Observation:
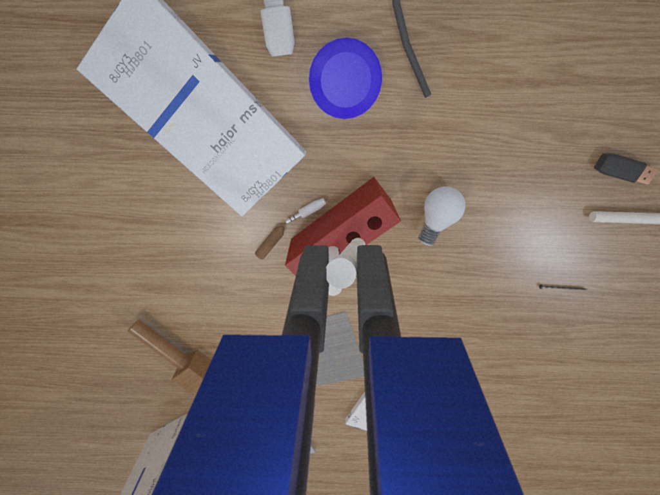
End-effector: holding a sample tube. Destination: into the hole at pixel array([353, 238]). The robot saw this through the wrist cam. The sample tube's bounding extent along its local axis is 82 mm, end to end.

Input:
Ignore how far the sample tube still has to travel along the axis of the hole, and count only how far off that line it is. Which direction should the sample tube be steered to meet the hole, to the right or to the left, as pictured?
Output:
It should be steered to the left.
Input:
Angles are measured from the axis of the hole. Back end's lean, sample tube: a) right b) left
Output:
b
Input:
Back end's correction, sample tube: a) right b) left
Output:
a
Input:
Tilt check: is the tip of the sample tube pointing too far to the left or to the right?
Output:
right
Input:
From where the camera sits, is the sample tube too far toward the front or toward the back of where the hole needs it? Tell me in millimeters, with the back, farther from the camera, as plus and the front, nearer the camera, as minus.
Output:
-17.4 mm
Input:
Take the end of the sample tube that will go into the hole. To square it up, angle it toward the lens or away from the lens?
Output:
Toward the lens
